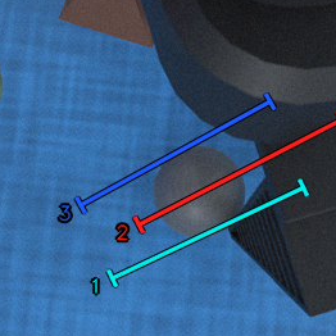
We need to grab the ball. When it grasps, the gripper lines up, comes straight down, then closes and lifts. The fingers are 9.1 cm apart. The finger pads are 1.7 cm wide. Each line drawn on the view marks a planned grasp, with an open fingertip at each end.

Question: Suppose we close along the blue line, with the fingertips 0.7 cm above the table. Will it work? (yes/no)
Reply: no
